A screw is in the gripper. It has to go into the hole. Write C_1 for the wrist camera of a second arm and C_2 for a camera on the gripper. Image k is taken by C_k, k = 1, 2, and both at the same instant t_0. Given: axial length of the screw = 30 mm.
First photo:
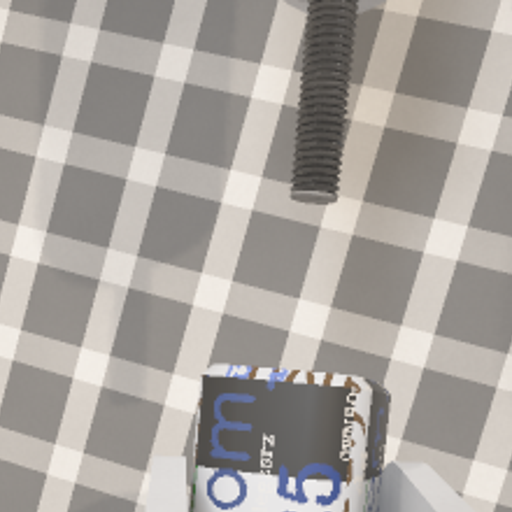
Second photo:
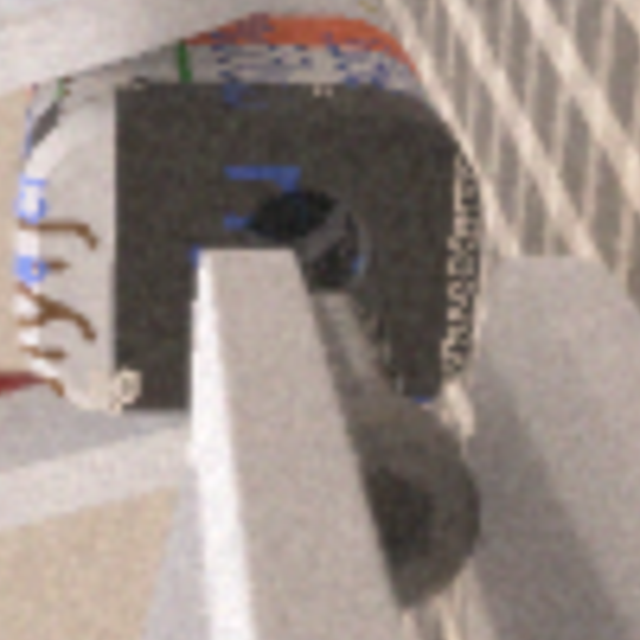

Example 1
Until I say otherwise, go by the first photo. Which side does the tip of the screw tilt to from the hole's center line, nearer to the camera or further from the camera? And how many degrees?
0.0 degrees
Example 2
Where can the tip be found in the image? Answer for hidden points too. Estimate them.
[313, 199]
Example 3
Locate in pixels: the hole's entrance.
[296, 375]
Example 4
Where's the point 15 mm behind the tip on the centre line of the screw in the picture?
[326, 66]
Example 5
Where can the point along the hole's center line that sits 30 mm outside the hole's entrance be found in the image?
[321, 117]
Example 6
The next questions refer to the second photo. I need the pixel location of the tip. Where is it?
[328, 340]
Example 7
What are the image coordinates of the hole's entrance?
[303, 249]
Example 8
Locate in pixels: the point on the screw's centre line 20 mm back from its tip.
[360, 453]
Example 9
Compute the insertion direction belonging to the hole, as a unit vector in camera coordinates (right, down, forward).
[-0.05, -0.33, 0.94]
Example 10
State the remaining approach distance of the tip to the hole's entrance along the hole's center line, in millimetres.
21 mm
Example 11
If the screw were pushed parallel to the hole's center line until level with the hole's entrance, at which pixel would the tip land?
[303, 249]
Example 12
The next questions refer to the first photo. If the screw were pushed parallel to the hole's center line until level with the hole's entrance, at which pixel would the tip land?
[296, 375]
